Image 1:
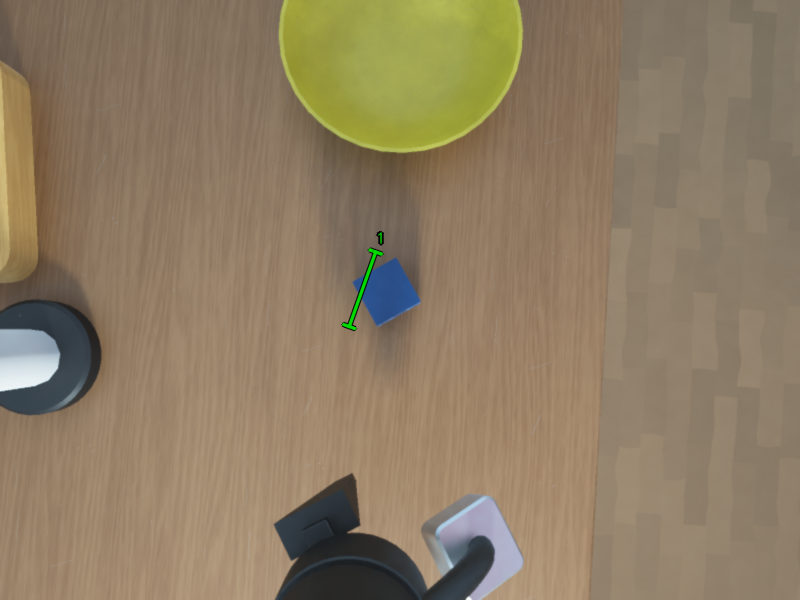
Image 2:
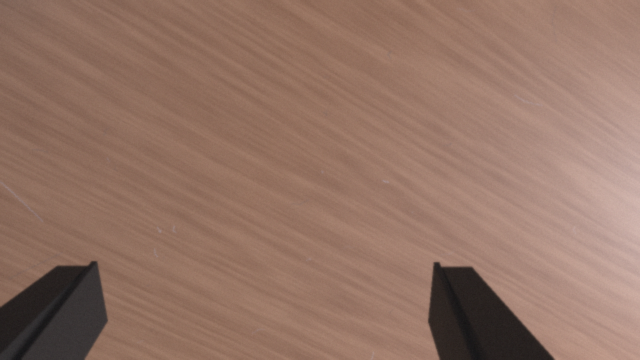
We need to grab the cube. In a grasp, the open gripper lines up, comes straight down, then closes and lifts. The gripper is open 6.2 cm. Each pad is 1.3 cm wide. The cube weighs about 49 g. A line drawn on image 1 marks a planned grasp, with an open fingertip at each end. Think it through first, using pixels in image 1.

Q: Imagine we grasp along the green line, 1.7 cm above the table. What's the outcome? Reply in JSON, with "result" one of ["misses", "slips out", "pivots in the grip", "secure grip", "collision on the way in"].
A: Open fingertips: (349, 326) and (375, 251)
Way in: clear.
The fingers overlap it by 2.1 cm from their tips.
They meet a corner or a slope.
That's too steep for friction to hold.
Answer: {"result": "slips out"}
